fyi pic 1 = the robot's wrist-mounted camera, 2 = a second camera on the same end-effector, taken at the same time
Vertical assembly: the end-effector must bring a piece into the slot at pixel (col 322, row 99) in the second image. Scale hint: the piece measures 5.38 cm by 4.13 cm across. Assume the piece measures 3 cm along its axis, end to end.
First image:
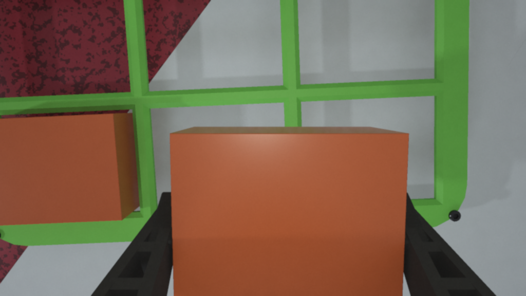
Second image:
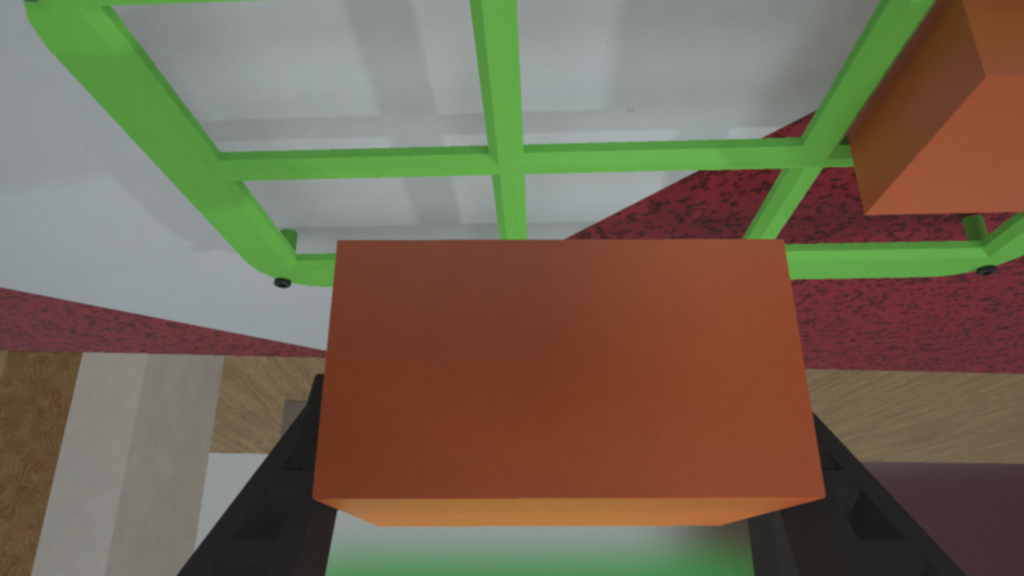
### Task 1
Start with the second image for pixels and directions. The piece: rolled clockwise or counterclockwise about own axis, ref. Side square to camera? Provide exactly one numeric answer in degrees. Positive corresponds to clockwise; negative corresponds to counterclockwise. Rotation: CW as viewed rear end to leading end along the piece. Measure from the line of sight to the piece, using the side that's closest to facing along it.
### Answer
4

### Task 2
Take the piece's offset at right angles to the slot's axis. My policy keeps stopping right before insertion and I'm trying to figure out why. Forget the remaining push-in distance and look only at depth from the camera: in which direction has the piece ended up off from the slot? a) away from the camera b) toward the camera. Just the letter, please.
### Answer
b

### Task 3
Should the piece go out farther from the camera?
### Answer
Yes

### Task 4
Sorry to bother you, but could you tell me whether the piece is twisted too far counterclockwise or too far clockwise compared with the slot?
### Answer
Clockwise

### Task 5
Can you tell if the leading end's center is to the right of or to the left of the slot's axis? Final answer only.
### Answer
right

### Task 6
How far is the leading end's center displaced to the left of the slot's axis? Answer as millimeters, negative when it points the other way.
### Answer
-38.3

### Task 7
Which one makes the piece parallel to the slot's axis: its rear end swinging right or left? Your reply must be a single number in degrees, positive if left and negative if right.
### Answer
0
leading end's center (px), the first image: (281, 193)
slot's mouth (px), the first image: (370, 151)
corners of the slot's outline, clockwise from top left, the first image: (301, 101), (438, 95), (438, 200), (305, 206)
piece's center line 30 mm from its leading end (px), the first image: (288, 222)
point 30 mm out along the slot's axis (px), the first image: (396, 162)
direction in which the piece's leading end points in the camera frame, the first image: [0.00, -0.10, 0.99]
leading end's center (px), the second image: (551, 300)
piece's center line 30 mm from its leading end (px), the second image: (556, 513)
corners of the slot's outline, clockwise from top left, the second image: (97, 15), (468, 3), (488, 162), (217, 168)
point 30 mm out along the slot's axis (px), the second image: (304, 251)
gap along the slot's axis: 41.6 mm
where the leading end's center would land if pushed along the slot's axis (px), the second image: (545, 70)
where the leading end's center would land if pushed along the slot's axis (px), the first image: (276, 170)
